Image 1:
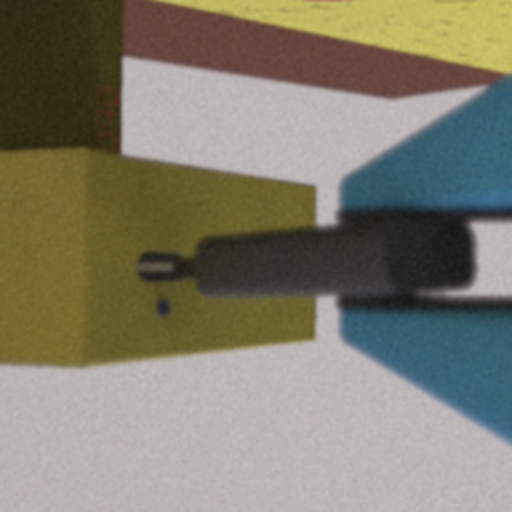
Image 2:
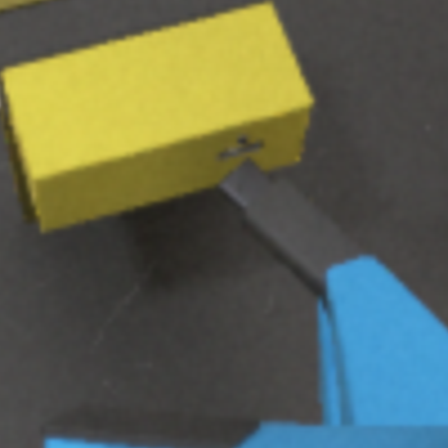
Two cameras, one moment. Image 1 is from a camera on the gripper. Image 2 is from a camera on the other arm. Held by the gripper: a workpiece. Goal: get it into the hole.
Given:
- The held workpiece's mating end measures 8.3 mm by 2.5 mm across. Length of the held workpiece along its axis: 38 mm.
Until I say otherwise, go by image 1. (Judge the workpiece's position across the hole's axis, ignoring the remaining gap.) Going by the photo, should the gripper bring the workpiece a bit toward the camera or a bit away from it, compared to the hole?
A bit toward the camera, 3 mm.

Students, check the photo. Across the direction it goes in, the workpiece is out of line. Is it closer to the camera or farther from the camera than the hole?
Farther

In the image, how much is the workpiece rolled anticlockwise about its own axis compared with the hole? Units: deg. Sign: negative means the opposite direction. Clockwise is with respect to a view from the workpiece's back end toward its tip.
1

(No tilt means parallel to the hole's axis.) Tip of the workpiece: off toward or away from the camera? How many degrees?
Away, 27°

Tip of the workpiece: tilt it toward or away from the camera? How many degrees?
Toward, 27°

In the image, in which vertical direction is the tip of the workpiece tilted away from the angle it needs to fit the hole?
Down

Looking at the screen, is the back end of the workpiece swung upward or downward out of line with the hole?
upward
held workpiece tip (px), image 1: (204, 268)
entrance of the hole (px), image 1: (162, 266)
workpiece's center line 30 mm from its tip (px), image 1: (374, 259)
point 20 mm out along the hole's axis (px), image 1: (325, 267)
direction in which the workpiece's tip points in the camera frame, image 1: [-0.66, 0.05, 0.75]
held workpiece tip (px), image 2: (232, 172)
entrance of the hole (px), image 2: (240, 150)
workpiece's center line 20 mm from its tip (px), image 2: (316, 249)
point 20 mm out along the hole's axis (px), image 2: (278, 251)
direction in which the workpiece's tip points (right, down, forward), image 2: [-0.69, -0.64, 0.34]
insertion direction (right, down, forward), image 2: [-0.29, -0.83, 0.48]
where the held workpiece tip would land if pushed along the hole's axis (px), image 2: (226, 154)
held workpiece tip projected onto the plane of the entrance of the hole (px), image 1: (176, 268)

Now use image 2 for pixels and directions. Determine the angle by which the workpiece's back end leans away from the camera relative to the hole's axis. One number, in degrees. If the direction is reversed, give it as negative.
8

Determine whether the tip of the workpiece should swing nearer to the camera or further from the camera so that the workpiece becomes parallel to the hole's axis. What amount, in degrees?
further, 8°
